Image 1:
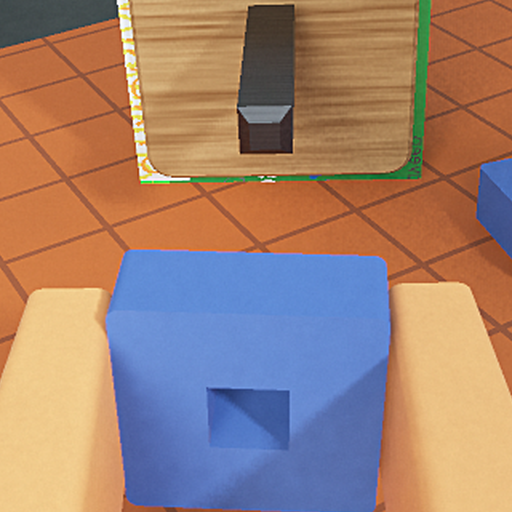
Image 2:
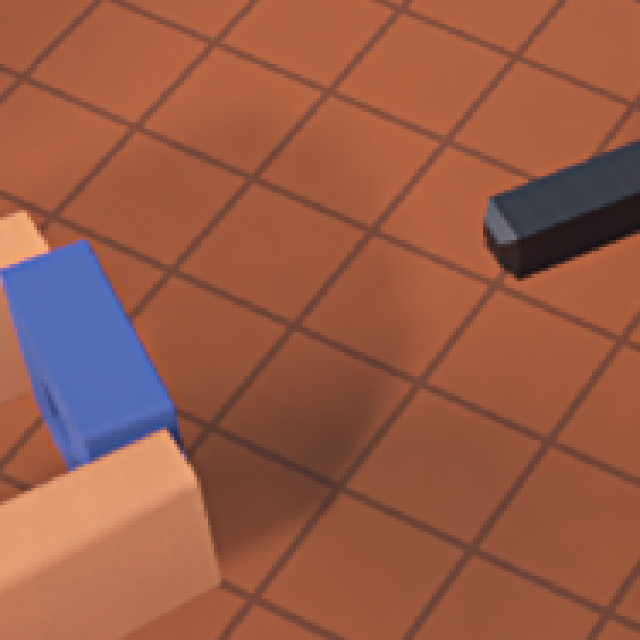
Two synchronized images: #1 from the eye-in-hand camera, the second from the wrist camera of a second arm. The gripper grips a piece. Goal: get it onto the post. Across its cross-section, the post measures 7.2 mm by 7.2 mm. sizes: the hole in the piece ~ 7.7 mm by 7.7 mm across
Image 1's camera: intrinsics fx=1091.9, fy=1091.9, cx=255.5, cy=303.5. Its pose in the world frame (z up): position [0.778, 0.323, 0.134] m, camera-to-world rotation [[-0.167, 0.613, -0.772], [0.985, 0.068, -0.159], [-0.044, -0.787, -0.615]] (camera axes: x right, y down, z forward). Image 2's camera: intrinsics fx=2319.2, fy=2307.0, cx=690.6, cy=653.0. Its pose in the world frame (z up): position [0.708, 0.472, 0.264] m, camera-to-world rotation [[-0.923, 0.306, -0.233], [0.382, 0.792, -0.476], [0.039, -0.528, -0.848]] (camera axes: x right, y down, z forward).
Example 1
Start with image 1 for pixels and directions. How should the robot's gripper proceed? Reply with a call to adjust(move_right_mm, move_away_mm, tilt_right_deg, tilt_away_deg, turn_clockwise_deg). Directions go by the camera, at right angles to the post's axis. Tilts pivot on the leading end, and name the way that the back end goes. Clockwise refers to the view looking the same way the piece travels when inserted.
adjust(-0.5, -0.9, 1, 1, -2)

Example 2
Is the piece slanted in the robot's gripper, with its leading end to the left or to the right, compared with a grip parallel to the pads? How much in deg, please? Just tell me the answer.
Right, 4.3 deg

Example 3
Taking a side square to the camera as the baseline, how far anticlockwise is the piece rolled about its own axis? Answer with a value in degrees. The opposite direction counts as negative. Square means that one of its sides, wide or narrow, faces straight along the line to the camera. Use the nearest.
4.8
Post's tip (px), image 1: (264, 136)
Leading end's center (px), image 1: (255, 353)
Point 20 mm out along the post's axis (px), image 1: (259, 220)
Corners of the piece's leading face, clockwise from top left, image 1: (122, 247), (387, 254), (372, 446), (141, 437)
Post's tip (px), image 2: (492, 244)
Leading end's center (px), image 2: (145, 390)
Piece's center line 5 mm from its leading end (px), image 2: (101, 406)
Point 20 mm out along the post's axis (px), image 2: (332, 307)
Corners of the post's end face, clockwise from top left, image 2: (483, 220), (499, 244), (500, 267), (484, 244)
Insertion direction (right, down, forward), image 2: [0.87, -0.40, 0.29]
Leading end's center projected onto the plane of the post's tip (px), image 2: (493, 252)
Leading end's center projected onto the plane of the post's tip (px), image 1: (268, 143)
